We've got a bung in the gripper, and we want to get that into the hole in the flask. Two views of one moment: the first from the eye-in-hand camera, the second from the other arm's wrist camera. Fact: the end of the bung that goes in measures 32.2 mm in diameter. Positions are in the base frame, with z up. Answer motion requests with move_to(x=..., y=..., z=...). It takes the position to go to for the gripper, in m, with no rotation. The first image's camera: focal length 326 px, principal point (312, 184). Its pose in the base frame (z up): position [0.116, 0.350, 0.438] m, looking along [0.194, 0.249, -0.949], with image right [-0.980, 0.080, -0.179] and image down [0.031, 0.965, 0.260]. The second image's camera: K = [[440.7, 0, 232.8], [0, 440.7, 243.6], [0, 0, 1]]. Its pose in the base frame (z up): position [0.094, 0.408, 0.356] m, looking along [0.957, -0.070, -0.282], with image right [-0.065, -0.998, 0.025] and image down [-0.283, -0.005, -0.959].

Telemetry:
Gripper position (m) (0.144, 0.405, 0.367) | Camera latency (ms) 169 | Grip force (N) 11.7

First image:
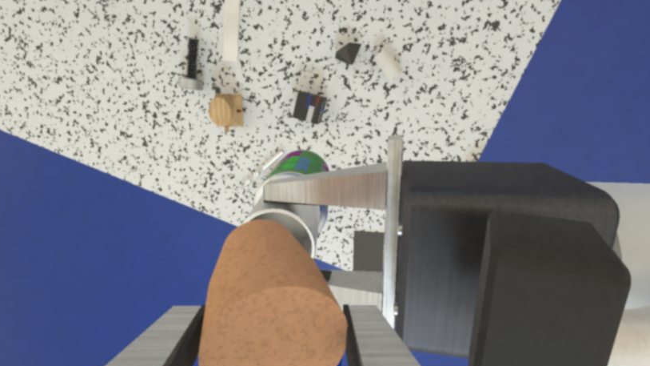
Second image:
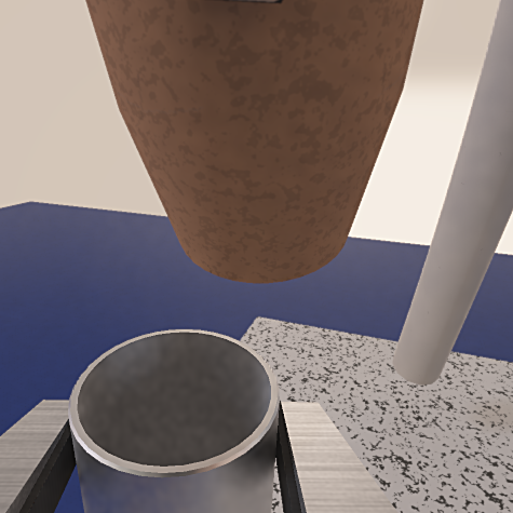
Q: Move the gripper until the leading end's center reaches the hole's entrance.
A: move_to(x=0.149, y=0.418, z=0.336)

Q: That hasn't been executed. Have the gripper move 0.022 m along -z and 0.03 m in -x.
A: move_to(x=0.114, y=0.405, z=0.345)
